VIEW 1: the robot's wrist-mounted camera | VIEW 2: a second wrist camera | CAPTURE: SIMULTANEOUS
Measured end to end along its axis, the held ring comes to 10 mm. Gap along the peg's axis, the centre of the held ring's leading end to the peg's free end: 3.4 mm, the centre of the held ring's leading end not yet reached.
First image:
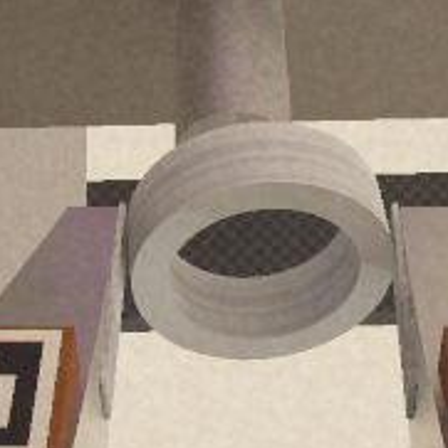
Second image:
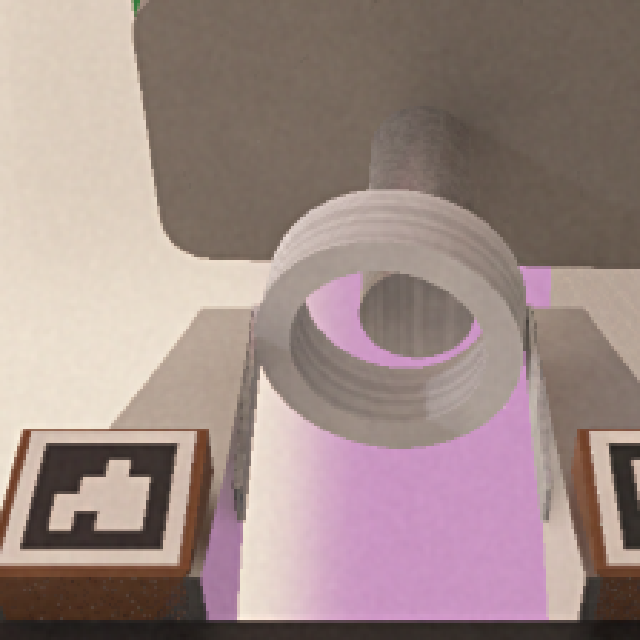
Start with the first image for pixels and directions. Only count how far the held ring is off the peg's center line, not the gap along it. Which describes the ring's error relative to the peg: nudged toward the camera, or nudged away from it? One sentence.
It's nudged away from the camera.

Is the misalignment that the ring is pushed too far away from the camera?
Yes

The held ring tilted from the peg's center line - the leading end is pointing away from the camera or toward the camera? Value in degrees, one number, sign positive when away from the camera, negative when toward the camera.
-2

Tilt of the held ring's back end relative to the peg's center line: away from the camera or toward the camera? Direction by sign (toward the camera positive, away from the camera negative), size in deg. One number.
-2

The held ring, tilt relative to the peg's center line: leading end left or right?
Left

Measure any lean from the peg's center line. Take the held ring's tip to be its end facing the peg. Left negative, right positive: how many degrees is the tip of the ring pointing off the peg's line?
-4°
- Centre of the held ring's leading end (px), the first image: [254, 215]
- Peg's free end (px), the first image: [234, 158]
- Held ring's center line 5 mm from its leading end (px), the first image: [259, 245]
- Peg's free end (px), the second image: [416, 315]
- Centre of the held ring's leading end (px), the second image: [397, 296]
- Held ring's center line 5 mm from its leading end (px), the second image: [392, 323]
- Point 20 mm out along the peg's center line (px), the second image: [412, 435]
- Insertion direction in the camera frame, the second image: [0.03, -0.69, 0.72]
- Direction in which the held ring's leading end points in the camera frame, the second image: [0.11, -0.66, 0.74]
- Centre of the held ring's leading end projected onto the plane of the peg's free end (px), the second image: [398, 277]
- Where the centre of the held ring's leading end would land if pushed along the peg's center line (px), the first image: [253, 195]
